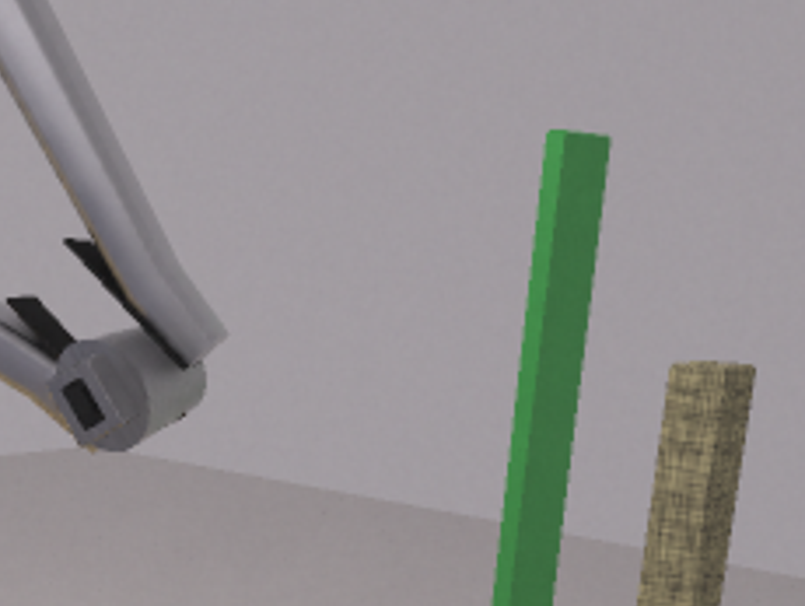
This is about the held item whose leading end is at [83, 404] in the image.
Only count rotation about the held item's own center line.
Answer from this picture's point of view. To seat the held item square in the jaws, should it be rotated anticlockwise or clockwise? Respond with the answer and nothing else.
anticlockwise
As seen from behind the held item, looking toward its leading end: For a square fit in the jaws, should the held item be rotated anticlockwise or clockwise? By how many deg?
clockwise, 13°
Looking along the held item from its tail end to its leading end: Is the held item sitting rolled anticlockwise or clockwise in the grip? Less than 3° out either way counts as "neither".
anticlockwise
